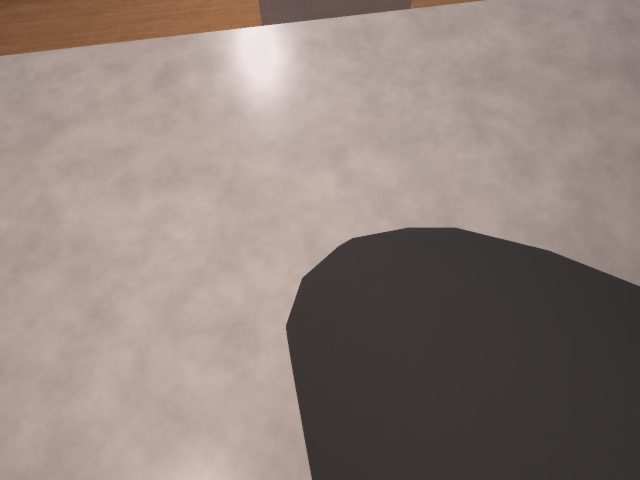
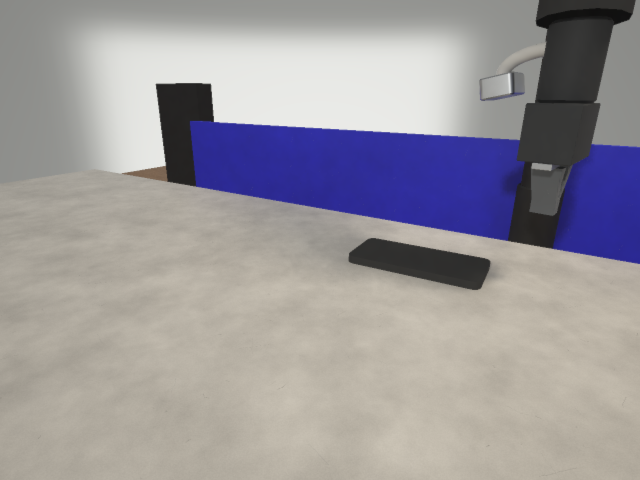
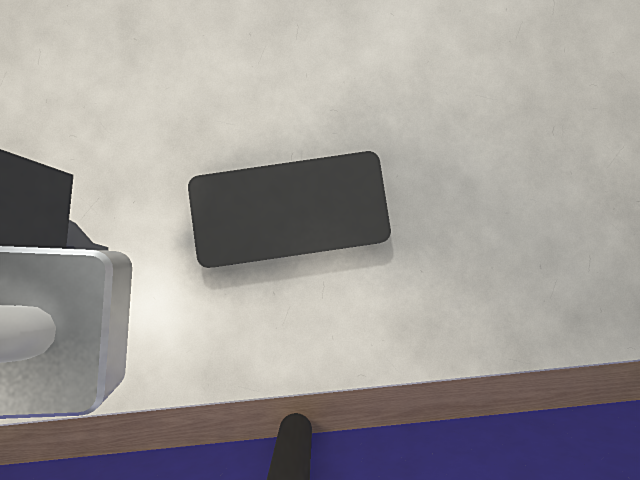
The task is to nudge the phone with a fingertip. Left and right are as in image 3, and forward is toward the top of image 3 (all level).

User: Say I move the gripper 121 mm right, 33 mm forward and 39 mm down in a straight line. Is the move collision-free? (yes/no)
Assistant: yes
